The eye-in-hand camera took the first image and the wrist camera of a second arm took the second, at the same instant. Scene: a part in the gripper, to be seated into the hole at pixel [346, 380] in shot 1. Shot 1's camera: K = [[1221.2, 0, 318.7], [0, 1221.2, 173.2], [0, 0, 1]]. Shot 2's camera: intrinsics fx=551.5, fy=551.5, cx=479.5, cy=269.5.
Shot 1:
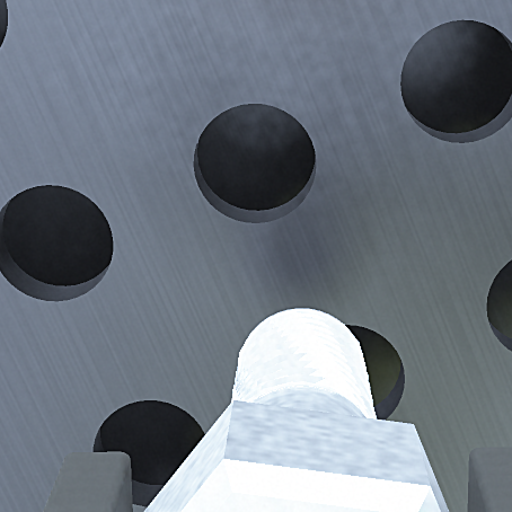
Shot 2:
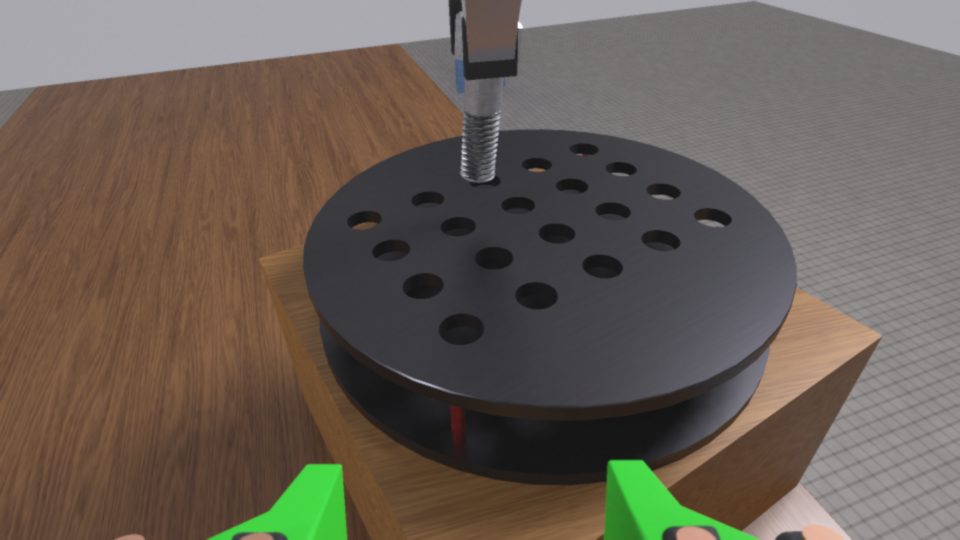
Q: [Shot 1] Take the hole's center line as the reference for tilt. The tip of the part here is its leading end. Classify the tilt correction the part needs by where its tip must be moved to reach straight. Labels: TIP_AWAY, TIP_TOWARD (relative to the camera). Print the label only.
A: TIP_TOWARD
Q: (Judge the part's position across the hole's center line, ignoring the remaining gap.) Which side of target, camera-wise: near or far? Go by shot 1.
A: Near.
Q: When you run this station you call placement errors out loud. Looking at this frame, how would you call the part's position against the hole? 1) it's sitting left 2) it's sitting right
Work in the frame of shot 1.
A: 1
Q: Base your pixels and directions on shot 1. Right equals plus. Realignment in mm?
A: 5.8 mm
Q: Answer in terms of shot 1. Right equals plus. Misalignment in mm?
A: -5.8 mm
